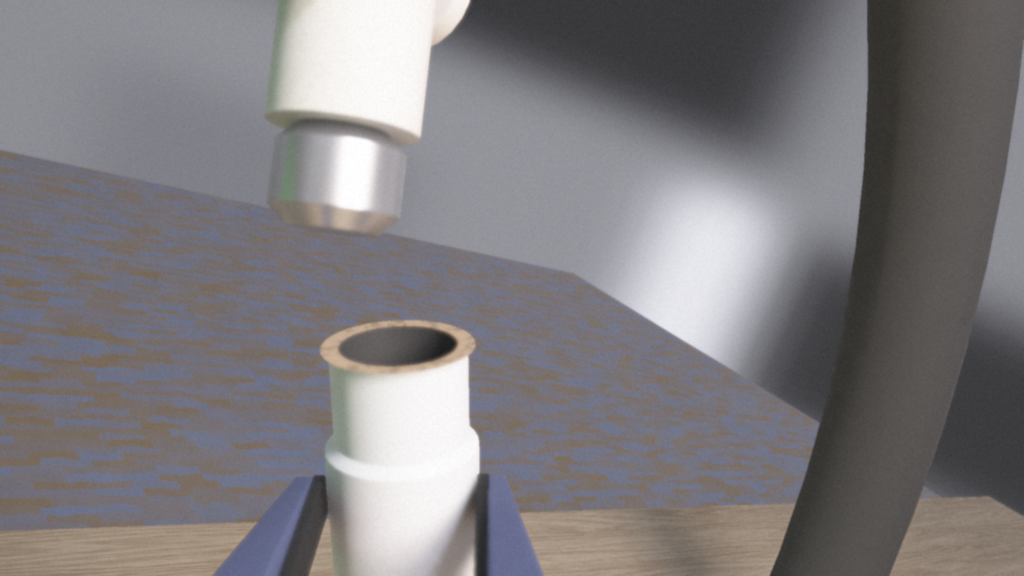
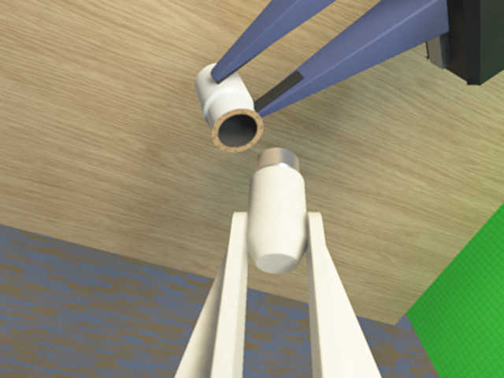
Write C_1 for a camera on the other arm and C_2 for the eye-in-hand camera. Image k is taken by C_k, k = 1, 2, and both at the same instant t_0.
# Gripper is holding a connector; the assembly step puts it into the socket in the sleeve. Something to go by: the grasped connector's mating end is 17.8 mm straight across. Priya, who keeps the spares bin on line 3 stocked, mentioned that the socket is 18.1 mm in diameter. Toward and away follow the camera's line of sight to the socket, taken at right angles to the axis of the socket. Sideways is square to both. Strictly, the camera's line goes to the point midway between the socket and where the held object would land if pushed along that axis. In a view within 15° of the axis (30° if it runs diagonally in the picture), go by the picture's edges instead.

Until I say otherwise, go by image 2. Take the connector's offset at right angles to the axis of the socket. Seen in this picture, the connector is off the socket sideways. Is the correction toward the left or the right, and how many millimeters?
Toward the left, 9.7 mm
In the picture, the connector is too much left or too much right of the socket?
Too much right
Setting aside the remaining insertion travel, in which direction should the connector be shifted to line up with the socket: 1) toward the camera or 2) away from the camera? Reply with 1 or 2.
1
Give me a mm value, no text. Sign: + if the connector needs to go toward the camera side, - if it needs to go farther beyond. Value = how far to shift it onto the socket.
5.9
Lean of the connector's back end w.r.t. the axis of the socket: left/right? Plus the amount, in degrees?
19° left
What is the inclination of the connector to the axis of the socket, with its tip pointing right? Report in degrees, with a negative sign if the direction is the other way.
19
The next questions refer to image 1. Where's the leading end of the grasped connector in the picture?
(331, 230)
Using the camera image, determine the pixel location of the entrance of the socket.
(398, 345)
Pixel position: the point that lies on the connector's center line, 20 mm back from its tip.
(348, 85)
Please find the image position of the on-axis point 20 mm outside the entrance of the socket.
(393, 215)
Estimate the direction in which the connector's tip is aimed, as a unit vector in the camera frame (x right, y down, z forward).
[-0.11, 0.99, -0.03]
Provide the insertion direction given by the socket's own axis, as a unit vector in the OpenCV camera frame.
[0.00, 0.96, 0.28]
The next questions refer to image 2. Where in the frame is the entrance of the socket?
(237, 131)
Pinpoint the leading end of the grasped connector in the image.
(276, 159)
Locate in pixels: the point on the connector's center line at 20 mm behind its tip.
(276, 196)
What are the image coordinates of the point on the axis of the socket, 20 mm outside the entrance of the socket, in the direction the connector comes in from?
(250, 160)
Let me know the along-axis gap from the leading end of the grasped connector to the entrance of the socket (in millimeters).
19.7
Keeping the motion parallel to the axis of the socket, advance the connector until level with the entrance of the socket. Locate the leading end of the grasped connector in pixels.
(262, 130)
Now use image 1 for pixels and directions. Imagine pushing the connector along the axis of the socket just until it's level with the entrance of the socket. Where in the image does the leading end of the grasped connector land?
(339, 366)
